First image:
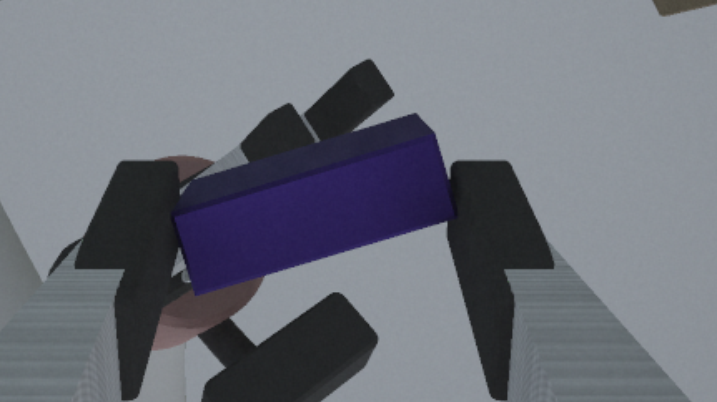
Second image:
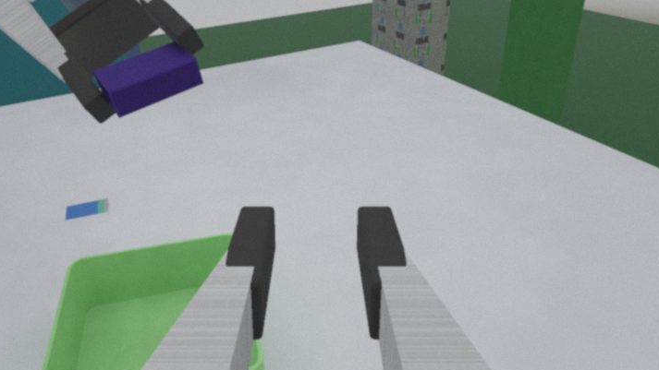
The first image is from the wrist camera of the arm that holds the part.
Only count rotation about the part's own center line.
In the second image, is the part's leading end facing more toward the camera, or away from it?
toward
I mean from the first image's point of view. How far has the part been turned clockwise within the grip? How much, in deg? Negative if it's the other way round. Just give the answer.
-17
